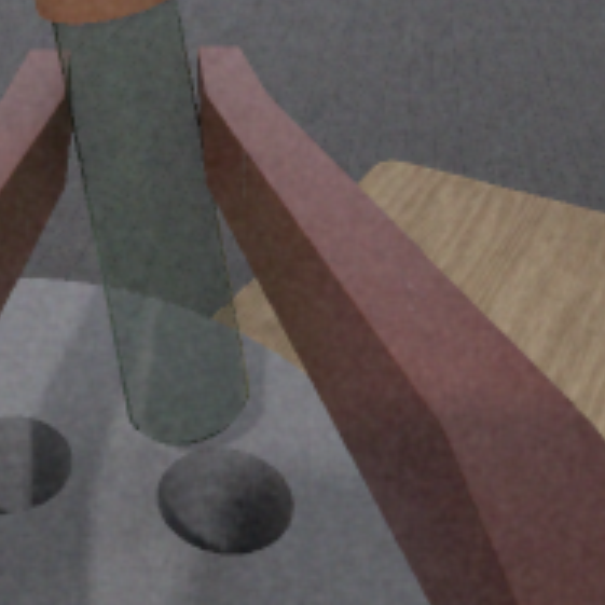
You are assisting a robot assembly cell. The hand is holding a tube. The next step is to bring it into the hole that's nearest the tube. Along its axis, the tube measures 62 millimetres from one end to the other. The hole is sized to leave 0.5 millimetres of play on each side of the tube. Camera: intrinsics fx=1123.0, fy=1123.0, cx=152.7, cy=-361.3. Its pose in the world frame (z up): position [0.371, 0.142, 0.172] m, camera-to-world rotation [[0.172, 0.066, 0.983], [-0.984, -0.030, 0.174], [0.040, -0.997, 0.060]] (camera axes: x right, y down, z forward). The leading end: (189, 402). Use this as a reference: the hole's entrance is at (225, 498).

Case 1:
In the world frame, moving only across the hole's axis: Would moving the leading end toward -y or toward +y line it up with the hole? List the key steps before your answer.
Move to the right ≈ 4.9 mm, along [0.11, -0.99, 0.01]
Move further from the camera ≈ -4.8 mm, along [0.99, 0.11, 0.07]
y: 4.9 × -0.99 + -4.8 × 0.11 = -5.4 mm
So: -y

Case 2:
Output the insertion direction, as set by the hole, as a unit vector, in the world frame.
[0.08, 0.00, -1.00]

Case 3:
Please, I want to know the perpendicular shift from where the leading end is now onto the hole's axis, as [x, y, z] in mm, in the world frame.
[-4.3, -5.4, -0.3]

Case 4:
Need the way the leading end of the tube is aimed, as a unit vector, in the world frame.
[0.12, -0.21, -0.97]

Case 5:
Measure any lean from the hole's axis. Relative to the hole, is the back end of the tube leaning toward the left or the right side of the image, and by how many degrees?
Toward the left side, 12 degrees

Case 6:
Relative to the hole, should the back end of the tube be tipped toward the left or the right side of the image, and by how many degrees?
Toward the right side, 12 degrees

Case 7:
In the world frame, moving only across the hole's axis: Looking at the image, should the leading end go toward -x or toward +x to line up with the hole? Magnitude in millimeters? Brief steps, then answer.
Move to the right ≈ 4.9 mm, along [0.11, -0.99, 0.01]
Move further from the camera ≈ -4.8 mm, along [0.99, 0.11, 0.07]
x: 4.9 × 0.11 + -4.8 × 0.99 = -4.2 mm
So: 4.2 mm -x

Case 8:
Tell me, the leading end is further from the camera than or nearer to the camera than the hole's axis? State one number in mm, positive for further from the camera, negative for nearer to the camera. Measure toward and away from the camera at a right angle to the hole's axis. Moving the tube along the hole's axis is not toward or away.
4.8

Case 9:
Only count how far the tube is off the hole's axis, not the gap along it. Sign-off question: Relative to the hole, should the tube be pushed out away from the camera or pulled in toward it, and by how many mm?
In toward the camera, 4.8 mm

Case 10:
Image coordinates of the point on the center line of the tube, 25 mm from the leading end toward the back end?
(154, 218)

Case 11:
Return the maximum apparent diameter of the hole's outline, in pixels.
138

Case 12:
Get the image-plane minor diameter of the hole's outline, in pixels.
105

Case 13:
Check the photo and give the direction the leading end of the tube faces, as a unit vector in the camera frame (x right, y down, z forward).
[0.19, 0.98, 0.02]

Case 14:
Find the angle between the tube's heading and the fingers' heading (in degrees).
89

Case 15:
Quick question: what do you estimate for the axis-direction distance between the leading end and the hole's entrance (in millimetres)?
8.6

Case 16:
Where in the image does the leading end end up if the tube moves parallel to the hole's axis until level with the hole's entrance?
(187, 466)
